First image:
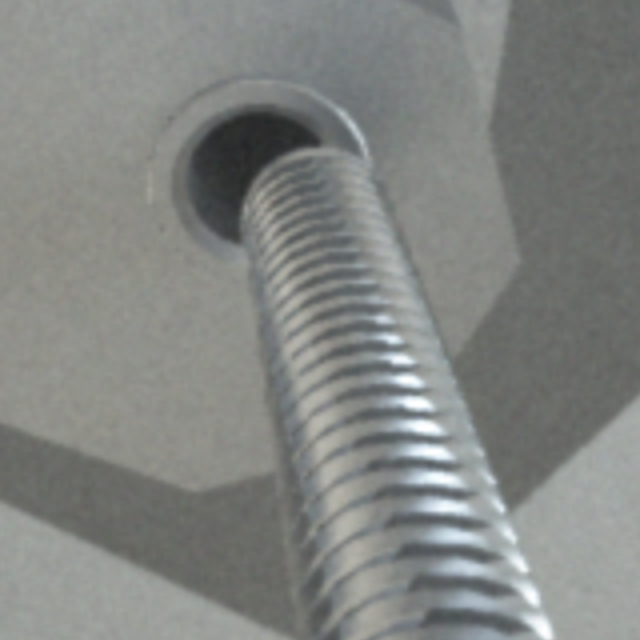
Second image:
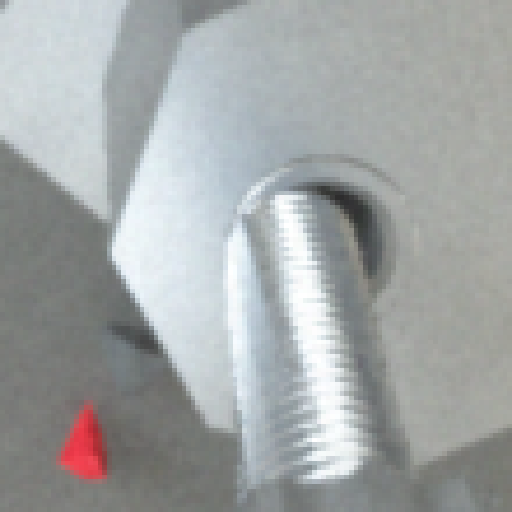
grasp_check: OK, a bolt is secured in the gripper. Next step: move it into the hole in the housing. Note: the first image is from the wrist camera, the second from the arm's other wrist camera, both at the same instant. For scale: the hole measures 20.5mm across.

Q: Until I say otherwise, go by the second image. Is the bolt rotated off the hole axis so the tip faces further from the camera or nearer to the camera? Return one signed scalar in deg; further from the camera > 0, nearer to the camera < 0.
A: +4

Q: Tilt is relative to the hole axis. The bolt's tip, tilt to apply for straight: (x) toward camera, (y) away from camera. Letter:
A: x

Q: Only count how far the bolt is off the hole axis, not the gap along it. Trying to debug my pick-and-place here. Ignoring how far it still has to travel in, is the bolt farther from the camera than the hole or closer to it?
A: Closer

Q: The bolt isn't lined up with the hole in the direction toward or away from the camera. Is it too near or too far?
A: Too near
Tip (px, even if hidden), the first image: [315, 213]
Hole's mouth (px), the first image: [260, 189]
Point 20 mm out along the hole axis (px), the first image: [258, 262]
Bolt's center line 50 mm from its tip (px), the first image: [375, 452]
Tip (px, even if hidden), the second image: [292, 250]
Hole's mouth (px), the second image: [322, 253]
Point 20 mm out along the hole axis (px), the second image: [342, 312]
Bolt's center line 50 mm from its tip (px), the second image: [315, 406]
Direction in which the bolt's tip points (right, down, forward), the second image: [-0.08, -0.58, 0.81]
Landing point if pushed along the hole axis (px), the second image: [286, 228]
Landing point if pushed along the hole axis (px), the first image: [313, 186]

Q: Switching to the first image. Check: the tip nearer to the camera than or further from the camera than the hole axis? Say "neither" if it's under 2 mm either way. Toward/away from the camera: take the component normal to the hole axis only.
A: neither

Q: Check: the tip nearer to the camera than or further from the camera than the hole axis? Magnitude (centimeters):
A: Nearer, 0.03 cm
